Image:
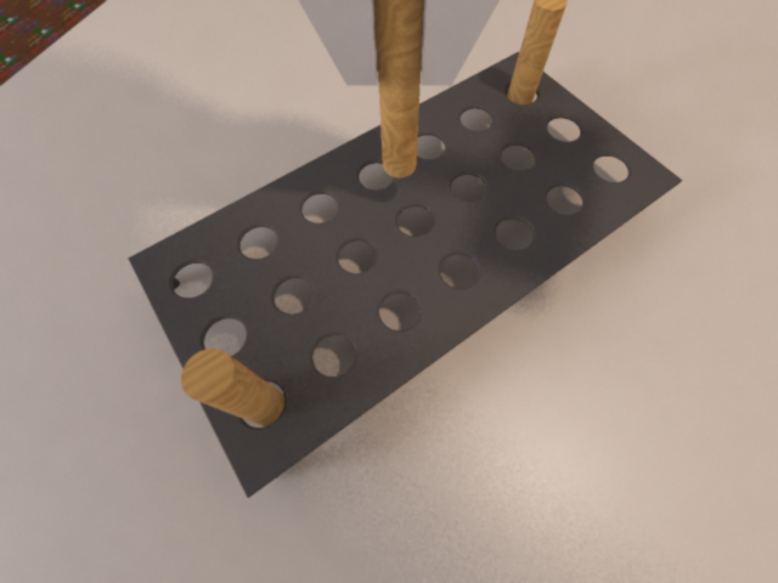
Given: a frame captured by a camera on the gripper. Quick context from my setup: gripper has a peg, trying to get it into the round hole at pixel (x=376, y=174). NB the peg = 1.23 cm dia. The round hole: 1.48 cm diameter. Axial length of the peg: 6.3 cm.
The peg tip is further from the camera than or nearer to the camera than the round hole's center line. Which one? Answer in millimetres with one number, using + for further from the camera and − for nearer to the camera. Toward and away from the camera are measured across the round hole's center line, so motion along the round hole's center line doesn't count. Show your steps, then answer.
Tip at (399, 164), round hole at (376, 174)
Gap along the axis ≈ 18.6 mm
Pushed straight in, it lands at (399, 195)
Its miss has a component of 21.9 px nearer to the camera
Scale that way ≈ 1.93 px/mm
Offset = 21.9 / 1.93 = 11.3 mm
Answer: -11.3
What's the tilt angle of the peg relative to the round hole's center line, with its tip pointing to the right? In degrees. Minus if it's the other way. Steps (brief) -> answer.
Tip at (399, 164)
50 mm back along its center line: (399, 33)
If it were straight, that would be at (399, 34)
The difference has a component of 0.0 px to the left
At about 3.82 px/mm, that's 0.0 / 3.82 = 0.0 mm
Its upper end leans asin(0.0 / 50) = 0° that way
Answer: 0
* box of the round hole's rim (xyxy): [358, 160, 393, 188]
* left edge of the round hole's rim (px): (358, 175)
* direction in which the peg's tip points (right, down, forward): [0.01, 0.43, 0.90]
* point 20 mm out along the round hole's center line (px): (373, 139)
